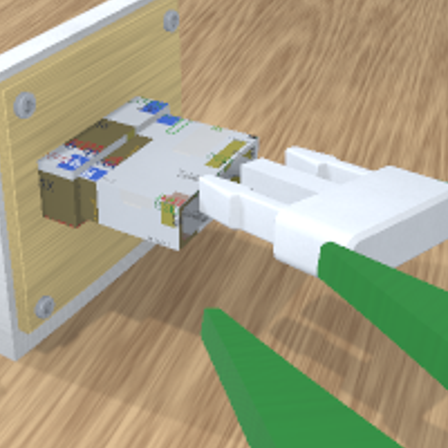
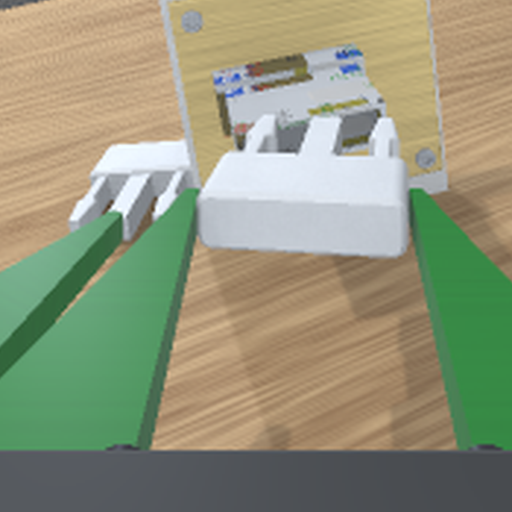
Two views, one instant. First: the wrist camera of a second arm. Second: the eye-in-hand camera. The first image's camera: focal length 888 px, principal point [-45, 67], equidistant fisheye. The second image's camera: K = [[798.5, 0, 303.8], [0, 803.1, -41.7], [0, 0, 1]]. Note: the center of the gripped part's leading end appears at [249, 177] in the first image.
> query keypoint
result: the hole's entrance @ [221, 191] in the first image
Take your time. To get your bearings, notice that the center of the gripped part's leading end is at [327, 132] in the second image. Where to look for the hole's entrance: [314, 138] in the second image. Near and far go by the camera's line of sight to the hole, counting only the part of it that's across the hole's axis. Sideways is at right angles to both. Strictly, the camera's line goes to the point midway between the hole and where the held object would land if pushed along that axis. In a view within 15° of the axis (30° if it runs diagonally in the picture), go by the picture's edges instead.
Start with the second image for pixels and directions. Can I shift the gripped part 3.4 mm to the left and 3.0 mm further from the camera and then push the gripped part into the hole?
No. Tilt the gripped part's tail end 15° to the right and 12° further from the camera, pivoting on its leading end. Twist it 7° anticlockwise, as seen from its tail end. Then make that move, and push it straight in.
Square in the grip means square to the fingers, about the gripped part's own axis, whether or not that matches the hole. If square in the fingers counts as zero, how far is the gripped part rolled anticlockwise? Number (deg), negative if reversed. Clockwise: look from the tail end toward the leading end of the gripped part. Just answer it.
1
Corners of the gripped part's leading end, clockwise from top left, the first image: [198, 177], [295, 145], [295, 178], [198, 212]
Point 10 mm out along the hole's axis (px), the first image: [260, 202]
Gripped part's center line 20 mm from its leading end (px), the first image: [315, 202]
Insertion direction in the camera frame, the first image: [-0.71, -0.17, 0.69]
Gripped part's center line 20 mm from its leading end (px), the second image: [316, 168]
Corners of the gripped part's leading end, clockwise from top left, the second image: [262, 114], [393, 117], [393, 151], [263, 147]
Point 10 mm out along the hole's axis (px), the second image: [323, 158]
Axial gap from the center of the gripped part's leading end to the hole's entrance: 5.8 mm
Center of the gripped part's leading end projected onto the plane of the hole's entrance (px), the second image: [322, 122]
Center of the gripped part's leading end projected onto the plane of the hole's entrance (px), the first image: [226, 171]
